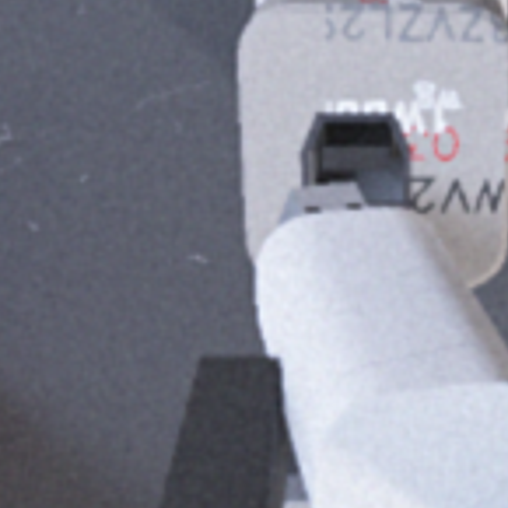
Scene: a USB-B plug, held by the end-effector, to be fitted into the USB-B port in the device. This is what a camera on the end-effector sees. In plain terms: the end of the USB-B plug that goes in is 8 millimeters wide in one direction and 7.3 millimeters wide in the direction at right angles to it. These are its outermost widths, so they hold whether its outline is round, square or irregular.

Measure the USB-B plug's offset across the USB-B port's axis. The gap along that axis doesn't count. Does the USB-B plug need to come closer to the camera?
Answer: Yes.
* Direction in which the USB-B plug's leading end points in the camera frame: [-0.23, -0.55, 0.80]
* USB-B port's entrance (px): (356, 161)
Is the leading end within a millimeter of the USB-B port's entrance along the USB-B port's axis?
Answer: No
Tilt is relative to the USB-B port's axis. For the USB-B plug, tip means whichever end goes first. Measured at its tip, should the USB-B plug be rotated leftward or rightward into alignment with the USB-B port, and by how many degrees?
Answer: Rightward, 14°
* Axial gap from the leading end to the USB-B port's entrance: 0.87 cm
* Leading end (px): (323, 222)
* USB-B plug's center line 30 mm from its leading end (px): (400, 399)
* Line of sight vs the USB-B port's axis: 20 degrees
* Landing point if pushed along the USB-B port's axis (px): (329, 187)
